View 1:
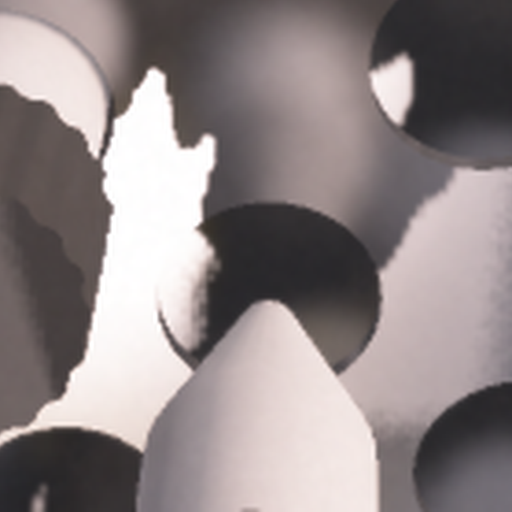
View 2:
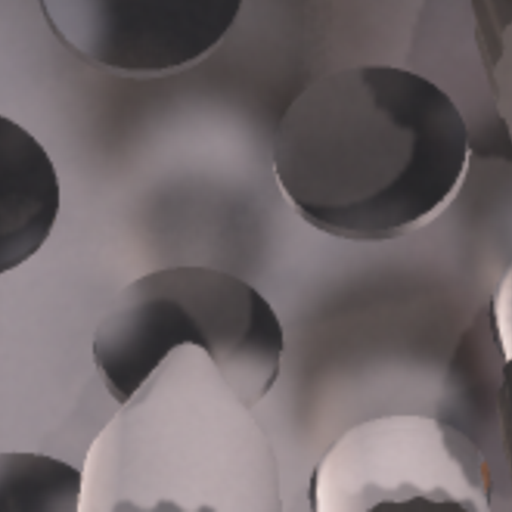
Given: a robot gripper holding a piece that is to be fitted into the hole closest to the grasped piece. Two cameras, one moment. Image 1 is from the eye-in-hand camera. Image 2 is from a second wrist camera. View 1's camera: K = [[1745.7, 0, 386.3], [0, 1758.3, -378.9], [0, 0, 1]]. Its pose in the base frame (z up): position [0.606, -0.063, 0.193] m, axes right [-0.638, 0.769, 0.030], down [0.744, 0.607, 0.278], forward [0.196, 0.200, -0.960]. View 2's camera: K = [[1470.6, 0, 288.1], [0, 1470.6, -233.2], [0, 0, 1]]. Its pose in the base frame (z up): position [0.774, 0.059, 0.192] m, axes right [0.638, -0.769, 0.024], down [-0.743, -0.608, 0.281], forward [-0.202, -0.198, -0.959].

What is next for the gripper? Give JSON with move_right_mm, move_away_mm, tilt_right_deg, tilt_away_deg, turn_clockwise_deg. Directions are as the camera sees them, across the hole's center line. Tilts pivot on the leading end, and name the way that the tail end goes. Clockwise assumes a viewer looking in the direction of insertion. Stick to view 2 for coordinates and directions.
{"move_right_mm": 0.0, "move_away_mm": 0.4, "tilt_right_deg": 0, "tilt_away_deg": 0, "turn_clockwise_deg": 0}
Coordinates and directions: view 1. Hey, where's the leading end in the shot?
[268, 323]
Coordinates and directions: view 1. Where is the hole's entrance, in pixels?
[269, 300]
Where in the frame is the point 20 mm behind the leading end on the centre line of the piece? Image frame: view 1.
[258, 494]
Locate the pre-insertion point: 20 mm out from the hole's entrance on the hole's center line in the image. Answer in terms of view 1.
[260, 465]
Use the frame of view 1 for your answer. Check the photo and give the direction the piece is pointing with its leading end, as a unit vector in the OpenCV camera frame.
[-0.03, -0.28, 0.96]
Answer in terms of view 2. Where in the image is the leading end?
[188, 361]
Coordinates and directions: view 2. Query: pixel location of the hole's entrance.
[188, 348]
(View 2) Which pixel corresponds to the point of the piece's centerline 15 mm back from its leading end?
[182, 466]
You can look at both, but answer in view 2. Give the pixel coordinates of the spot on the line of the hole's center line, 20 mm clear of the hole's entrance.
[180, 488]
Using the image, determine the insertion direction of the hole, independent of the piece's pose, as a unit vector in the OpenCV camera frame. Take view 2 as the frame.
[-0.02, -0.28, 0.96]
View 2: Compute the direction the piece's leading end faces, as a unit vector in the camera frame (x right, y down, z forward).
[-0.03, -0.28, 0.96]
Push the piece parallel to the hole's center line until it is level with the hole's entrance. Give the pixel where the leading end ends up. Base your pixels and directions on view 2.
[189, 345]
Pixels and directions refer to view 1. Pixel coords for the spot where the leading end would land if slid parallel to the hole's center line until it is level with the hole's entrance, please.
[269, 304]
